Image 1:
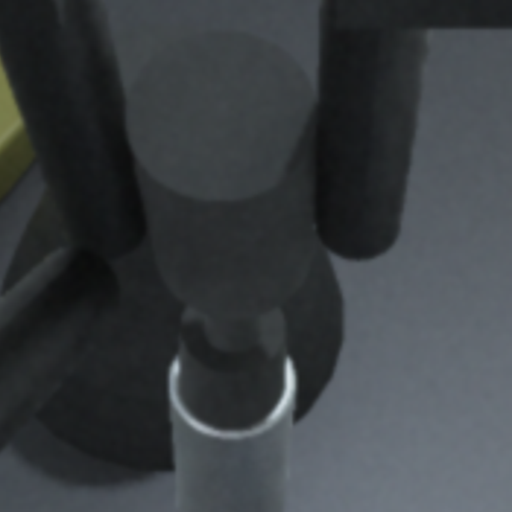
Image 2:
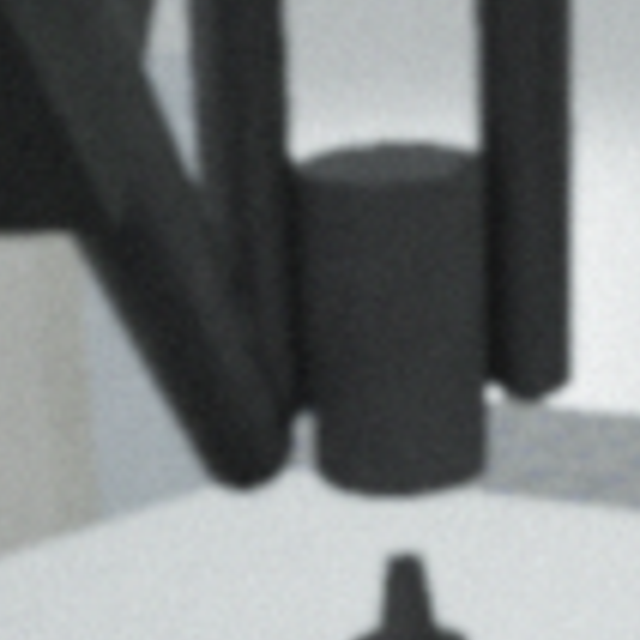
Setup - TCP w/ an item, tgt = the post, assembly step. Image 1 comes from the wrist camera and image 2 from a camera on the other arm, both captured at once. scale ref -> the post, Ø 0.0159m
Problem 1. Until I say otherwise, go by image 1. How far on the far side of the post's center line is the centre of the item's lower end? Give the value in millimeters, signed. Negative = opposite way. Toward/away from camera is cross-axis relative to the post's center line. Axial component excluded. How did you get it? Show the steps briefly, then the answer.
Image 1: lower end at [234, 245], post at [233, 288]
Image 2: lower end at [401, 466], post at [404, 556]
Let g be the gap along the axis, d the offset away from image 1's camera, and s the offset to the right in image 1
s ≈ 0.1 mm
In image 1 it looks 5.4 mm out along the axis: 0.52 g + 0.86 d = 5.4
In image 2 it looks 10.1 mm out along the axis: 0.96 g + 0.26 d + 0.05 s = 10.1
Solving: g = 10.5 mm, d = -0.1 mm
Final answer: -0.1

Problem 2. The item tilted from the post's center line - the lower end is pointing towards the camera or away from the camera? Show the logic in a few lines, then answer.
If it were straight, the item would be seen about 33° from end-on
It's seen about 23° from end-on
Its tail end leans 33 - 23 = 10° towards the camera, so its lower end points away from the camera
Final answer: away

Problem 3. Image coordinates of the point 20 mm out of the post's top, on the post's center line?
[234, 202]

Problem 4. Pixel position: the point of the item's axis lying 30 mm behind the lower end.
[223, 136]

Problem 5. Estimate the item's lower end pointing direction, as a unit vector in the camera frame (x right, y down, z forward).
[0.00, 0.33, 0.94]

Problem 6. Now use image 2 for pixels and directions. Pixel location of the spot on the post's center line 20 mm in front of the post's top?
[397, 382]

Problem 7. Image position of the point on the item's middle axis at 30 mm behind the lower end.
[389, 207]

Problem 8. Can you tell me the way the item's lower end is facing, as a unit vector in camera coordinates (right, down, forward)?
[-0.01, 0.89, 0.45]

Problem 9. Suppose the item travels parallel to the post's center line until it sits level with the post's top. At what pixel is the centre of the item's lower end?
[405, 556]

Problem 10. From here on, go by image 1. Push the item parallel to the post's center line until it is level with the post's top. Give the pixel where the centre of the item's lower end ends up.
[234, 289]

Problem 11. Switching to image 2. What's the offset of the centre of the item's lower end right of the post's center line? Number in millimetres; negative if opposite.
0.1
